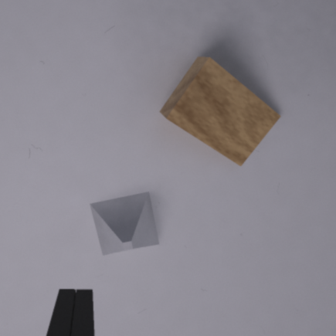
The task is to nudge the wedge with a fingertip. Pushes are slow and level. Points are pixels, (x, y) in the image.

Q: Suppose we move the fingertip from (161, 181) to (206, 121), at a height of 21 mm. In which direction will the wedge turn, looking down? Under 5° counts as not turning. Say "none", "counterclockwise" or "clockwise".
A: none
